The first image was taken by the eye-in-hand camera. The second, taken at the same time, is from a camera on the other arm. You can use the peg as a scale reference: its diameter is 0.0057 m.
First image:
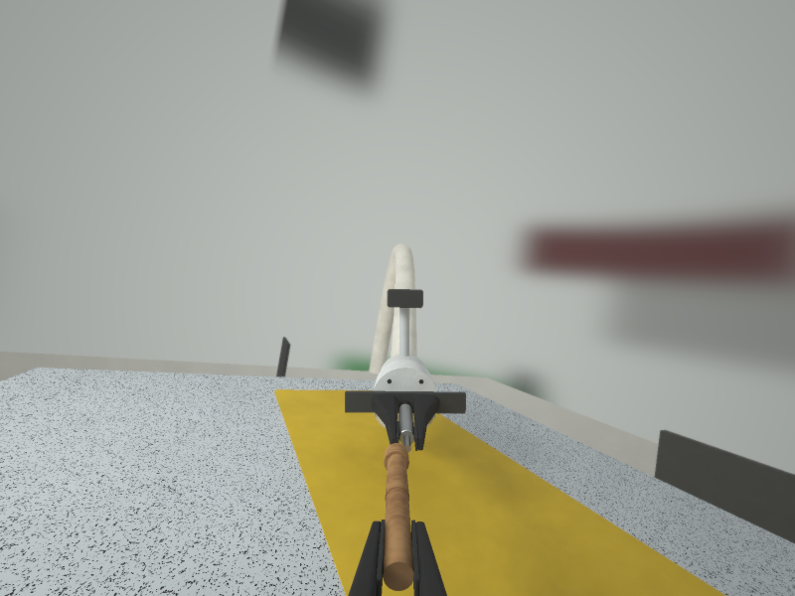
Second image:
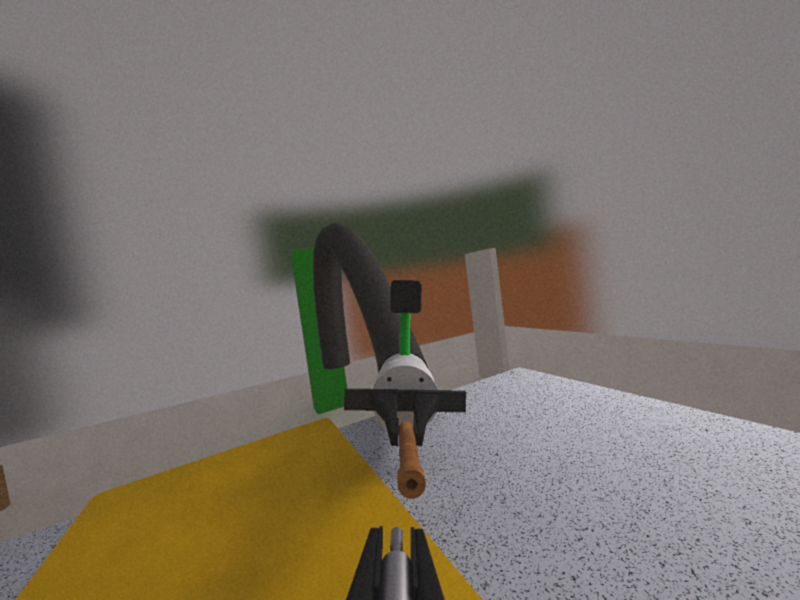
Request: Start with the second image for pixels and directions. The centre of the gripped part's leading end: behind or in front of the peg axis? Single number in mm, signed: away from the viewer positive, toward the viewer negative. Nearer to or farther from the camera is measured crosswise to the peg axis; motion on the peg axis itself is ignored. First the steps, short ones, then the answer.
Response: The second image: leading end at (411, 484), peg at (396, 532)
The first image: leading end at (396, 454), peg at (407, 448)
Let g be the gap along the axis, d the offset away from the second image's camera, and s the offset to the right in the second image
s ≈ 8.1 mm
In the second image it looks 21.2 mm out along the axis: 0.62 g - 0.79 d + 0.03 s = 21.2
In the first image it looks 3.2 mm out along the axis: 0.46 g + 0.89 d - 0.08 s = 3.2
Solving: g = 23.7 mm, d = -7.9 mm
Answer: -7.9
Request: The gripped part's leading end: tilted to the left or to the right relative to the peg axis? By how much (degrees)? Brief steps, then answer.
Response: Leading end at (411, 484)
50 mm back along its center line: (407, 445)
If it were straight, that would be at (409, 441)
The difference has a component of 1.7 px to the left
At about 1.39 px/mm, that's 1.7 / 1.39 = 1.2 mm
Its rear end leans asin(1.2 / 50) = 1° that way, so its leading end points to the right
Answer: right, 1 deg
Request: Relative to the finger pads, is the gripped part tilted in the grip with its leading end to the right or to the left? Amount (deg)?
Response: right, 1 deg
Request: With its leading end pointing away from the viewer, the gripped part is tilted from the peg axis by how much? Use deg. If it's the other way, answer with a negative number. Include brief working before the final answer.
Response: Leading end at (411, 484)
50 mm back along its center line: (407, 445)
If it were straight, that would be at (409, 441)
The difference has a component of 3.9 px away from the viewer
At about 1.39 px/mm, that's 3.9 / 1.39 = 2.8 mm
Its rear end leans asin(2.8 / 50) = 3° that way, so its leading end points toward the viewer
Answer: -3
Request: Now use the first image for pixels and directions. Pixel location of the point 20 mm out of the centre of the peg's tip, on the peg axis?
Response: (408, 463)
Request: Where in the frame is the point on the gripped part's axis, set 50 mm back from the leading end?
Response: (397, 513)
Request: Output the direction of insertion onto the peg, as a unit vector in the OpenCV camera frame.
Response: [0.01, -0.01, 1.00]
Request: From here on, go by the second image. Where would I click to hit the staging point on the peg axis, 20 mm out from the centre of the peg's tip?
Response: (397, 503)
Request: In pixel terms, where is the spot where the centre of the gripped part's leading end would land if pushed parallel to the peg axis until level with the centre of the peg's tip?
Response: (413, 515)
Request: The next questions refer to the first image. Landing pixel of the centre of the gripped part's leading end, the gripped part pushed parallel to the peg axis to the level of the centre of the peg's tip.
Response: (396, 437)
